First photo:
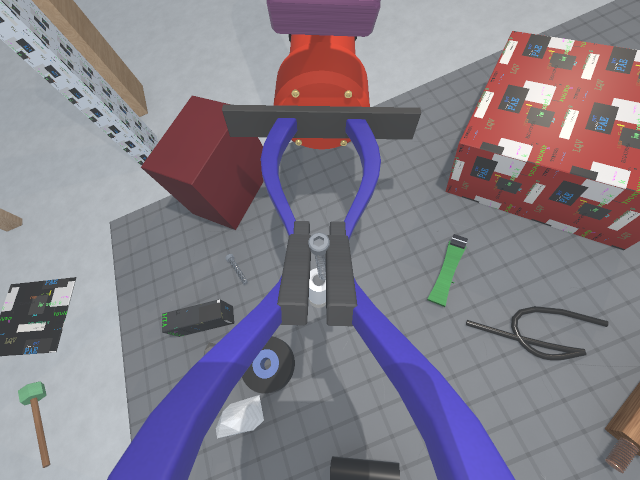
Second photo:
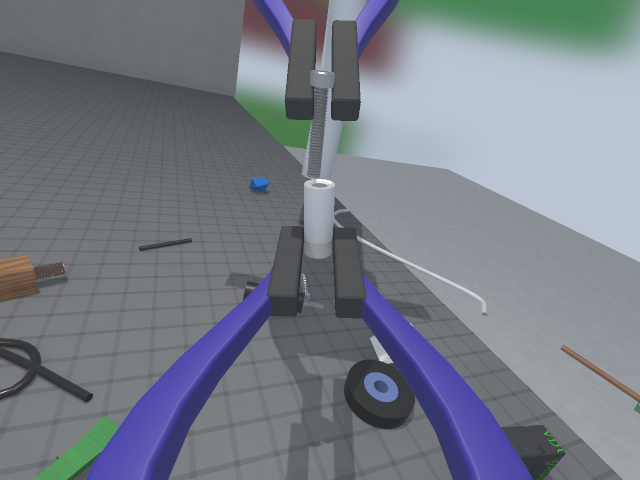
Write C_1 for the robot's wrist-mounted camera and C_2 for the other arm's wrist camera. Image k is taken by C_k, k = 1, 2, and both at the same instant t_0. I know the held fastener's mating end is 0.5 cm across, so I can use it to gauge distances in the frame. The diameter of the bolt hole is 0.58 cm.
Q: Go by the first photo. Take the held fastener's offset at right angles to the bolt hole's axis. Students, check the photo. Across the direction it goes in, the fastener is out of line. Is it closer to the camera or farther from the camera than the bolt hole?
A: Farther
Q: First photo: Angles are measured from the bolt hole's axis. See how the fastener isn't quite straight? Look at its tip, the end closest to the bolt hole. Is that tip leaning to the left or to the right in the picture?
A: Right
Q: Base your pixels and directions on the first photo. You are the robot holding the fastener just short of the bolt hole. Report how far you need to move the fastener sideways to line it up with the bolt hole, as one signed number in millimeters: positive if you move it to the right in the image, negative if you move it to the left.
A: -2.3 mm
